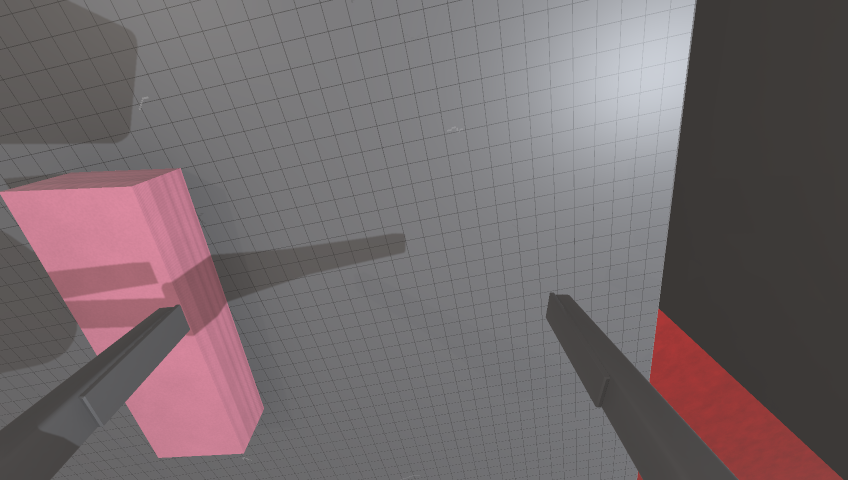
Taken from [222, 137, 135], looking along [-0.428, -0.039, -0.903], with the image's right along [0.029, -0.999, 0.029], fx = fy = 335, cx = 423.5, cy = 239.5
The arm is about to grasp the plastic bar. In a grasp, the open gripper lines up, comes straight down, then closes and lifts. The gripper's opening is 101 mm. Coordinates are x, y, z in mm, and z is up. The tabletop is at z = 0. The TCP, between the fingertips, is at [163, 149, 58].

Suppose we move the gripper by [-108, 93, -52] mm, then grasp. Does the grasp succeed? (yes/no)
yes

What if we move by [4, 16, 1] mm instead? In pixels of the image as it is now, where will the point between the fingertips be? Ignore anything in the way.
[309, 301]
